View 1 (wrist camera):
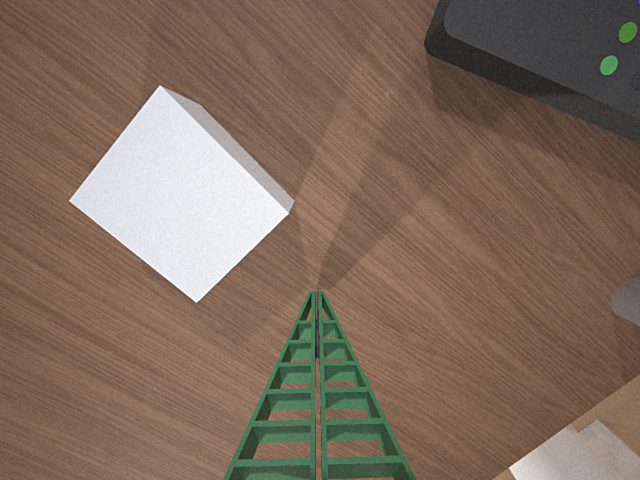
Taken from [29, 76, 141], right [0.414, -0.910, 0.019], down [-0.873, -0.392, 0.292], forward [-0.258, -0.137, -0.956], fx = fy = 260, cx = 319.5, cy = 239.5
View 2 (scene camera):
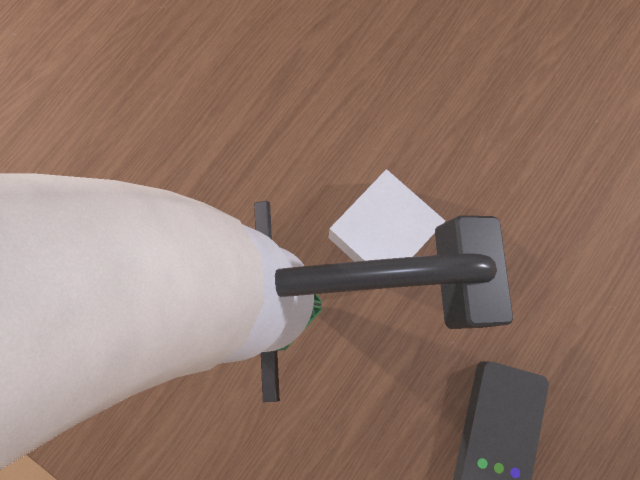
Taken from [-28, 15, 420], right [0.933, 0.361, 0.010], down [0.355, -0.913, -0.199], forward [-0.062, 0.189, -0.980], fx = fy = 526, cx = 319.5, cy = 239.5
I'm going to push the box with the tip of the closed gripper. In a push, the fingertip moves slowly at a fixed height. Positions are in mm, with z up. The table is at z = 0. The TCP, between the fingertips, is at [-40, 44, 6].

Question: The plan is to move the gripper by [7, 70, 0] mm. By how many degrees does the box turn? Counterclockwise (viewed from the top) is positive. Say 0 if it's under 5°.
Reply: -26

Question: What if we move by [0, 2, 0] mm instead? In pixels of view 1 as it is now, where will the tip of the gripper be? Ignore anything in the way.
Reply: [313, 296]
